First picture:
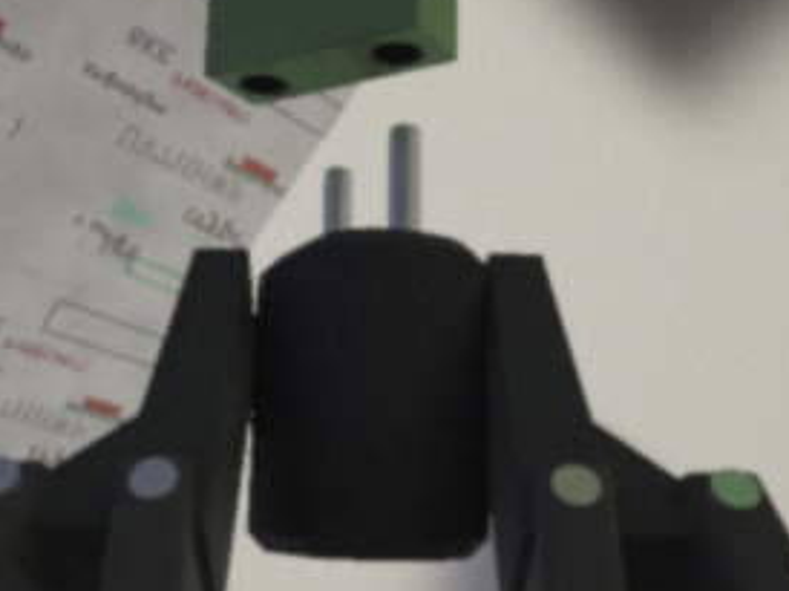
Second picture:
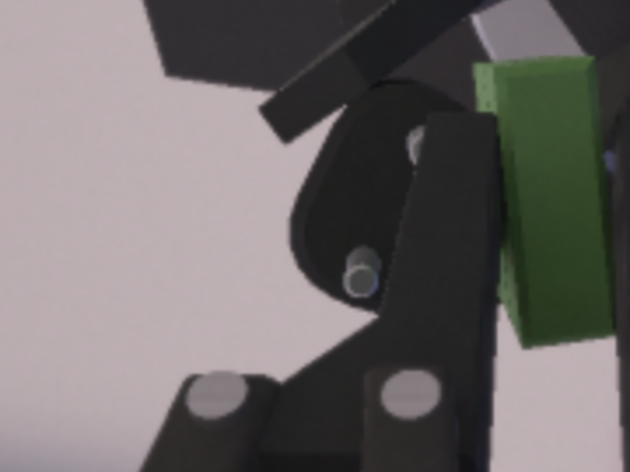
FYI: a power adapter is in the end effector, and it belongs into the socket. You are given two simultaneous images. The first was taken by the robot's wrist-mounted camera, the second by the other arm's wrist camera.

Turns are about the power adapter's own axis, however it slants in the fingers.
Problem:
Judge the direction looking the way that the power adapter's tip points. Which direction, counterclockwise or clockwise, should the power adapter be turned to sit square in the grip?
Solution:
Counterclockwise
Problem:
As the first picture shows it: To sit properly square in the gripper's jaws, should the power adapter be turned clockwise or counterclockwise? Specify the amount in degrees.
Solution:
28° counterclockwise
